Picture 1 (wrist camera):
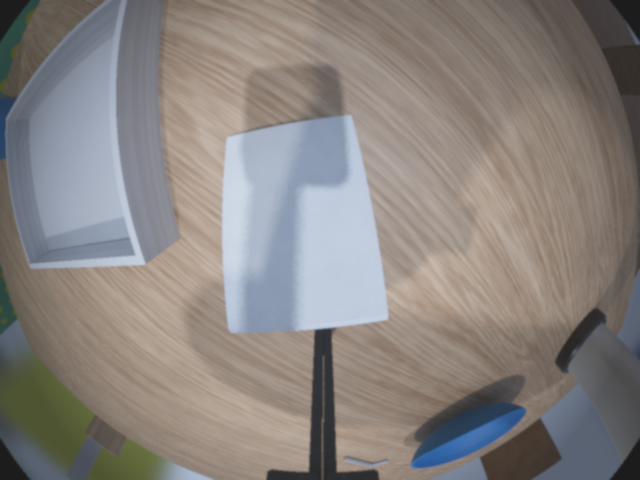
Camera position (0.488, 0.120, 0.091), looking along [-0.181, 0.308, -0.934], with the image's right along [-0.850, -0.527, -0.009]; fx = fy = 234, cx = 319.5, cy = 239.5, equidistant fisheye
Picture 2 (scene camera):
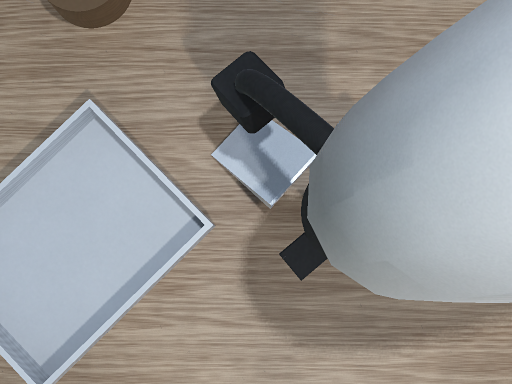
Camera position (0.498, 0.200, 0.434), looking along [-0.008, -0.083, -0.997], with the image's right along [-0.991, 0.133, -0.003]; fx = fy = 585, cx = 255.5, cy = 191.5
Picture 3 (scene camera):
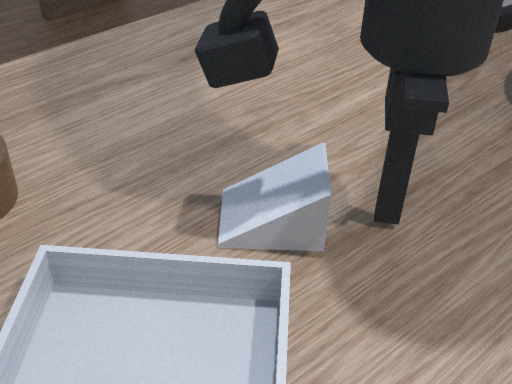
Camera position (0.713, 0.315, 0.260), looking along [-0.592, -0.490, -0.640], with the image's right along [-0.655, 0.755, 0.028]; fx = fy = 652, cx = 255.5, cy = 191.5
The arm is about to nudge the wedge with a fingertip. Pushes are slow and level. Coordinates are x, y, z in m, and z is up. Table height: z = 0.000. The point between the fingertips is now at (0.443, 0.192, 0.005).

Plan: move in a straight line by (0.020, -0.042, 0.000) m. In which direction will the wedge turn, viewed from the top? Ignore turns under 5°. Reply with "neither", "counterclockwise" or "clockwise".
counterclockwise
